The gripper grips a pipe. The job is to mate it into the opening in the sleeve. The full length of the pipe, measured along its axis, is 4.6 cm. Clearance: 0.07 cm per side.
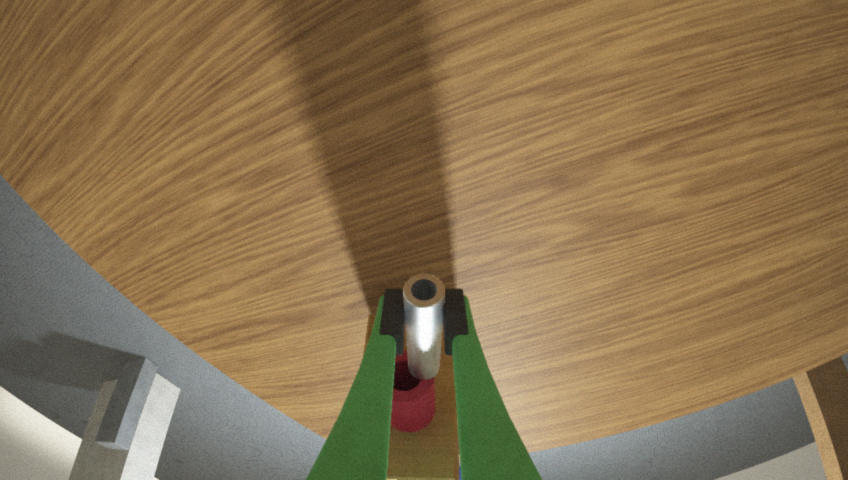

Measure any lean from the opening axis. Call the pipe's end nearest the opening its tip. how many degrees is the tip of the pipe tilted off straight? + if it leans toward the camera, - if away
-5°
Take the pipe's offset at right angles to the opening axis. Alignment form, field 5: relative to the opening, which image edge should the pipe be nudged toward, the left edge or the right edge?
Left edge
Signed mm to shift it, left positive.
6.9 mm
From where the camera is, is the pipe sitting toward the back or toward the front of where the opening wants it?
back
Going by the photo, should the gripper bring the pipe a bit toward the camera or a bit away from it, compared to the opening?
A bit toward the camera, 2.2 mm.
